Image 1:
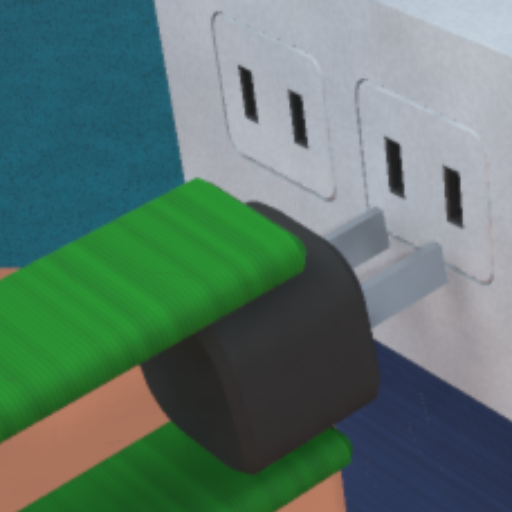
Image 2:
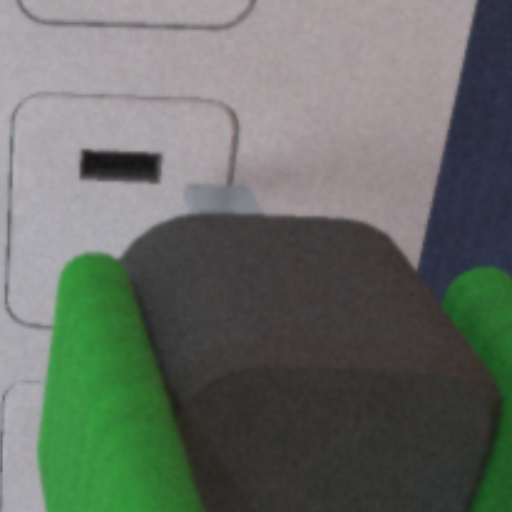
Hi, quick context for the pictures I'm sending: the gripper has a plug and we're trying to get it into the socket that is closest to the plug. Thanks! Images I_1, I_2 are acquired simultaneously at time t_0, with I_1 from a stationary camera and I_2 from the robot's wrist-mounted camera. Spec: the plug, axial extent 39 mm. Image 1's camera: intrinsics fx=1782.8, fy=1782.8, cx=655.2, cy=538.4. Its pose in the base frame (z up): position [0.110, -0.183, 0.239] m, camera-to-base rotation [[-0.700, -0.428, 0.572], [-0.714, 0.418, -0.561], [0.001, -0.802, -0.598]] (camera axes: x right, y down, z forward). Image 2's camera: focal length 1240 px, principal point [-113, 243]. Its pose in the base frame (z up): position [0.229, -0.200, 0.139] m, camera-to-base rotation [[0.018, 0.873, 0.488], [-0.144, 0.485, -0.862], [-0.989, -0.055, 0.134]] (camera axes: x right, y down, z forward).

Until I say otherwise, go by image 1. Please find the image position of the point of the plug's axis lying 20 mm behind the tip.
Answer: [298, 310]
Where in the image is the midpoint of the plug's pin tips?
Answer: [413, 243]
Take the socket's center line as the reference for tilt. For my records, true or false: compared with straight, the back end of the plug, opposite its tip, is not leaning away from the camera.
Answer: False
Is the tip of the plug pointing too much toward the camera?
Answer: Yes
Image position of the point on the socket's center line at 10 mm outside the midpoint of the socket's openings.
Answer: [364, 205]
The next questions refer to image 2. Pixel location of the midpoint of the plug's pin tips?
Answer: [204, 244]
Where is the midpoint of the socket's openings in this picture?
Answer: [116, 220]
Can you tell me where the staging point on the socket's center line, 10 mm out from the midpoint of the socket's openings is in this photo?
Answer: [117, 268]
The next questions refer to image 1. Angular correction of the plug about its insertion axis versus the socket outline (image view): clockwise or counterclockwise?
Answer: counterclockwise
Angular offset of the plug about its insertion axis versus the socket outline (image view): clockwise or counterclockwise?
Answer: clockwise
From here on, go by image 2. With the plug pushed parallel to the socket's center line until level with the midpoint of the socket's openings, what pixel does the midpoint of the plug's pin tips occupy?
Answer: [203, 236]
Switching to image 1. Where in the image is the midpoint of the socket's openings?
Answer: [423, 182]
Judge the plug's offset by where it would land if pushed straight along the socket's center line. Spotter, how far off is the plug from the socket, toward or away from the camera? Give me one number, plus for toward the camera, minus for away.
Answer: -5.9 mm
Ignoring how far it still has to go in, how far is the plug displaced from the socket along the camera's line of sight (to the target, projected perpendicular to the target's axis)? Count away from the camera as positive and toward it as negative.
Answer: +5.9 mm
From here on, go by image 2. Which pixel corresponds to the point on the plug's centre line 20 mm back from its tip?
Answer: [253, 352]
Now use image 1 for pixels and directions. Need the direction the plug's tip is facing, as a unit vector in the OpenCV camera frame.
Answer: [0.71, -0.53, 0.47]
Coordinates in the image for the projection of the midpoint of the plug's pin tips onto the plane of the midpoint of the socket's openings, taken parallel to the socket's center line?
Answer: [422, 239]
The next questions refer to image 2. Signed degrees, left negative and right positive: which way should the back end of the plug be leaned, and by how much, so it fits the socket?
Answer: -8°
